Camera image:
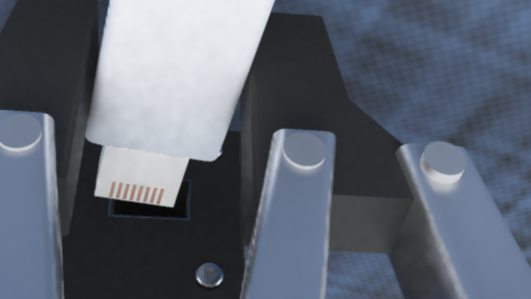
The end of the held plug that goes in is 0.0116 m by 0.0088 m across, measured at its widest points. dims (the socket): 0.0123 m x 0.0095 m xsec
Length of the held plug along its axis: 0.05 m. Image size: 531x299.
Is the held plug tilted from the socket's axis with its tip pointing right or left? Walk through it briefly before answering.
Tip at (135, 184)
30 mm back along its center line: (176, 34)
If it were straight, that would be at (141, 39)
The difference has a component of 35.5 px right
At about 8.08 px/mm, that's 35.5 / 8.08 = 4.4 mm
Its rear end leans asin(4.4 / 30) = 8° that way, so its tip points left
So: Left

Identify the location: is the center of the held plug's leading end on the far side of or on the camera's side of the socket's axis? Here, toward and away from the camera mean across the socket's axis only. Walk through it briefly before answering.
Tip at (135, 184), socket at (150, 197)
Gap along the axis ≈ 9.4 mm
Pushed straight in, it lands at (134, 220)
Its miss has a component of 23.5 px towards the camera
Scale that way ≈ 5.3 px/mm
Offset = 23.5 / 5.3 = 4.4 mm
So: Camera's side

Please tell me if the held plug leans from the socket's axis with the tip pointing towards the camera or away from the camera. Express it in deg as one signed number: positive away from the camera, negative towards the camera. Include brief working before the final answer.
If it were straight, the held plug would be seen about 36° from end-on
It's seen about 40° from end-on
Its rear end leans 40 - 36 = 4° away from the camera, so its tip points towards the camera
So: -4

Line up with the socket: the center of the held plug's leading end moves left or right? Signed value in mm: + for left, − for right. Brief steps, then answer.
Tip at (135, 184), socket at (150, 197)
Gap along the axis ≈ 9.4 mm
Pushed straight in, it lands at (134, 220)
Its miss has a component of 15.2 px left
Scale that way ≈ 6.3 px/mm
Offset = 15.2 / 6.3 = 2.4 mm
So: -2.4

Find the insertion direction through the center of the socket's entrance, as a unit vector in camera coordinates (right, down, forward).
[-0.11, 0.72, 0.69]

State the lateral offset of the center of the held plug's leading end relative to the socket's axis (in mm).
5.0 mm
